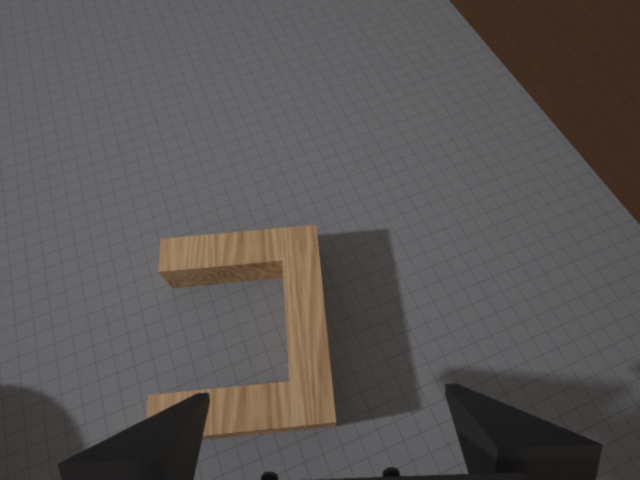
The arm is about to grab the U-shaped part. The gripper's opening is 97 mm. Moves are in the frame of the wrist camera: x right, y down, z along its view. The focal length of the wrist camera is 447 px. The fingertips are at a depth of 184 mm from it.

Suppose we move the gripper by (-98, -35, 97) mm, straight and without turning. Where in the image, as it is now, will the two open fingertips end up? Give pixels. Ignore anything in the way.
(92, 286) and (246, 281)

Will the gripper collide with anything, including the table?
Yes

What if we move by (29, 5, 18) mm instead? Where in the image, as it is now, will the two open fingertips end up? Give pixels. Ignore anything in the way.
(282, 393) and (497, 386)

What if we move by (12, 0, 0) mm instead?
(237, 396) and (473, 388)

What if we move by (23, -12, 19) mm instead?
(270, 356) and (484, 349)
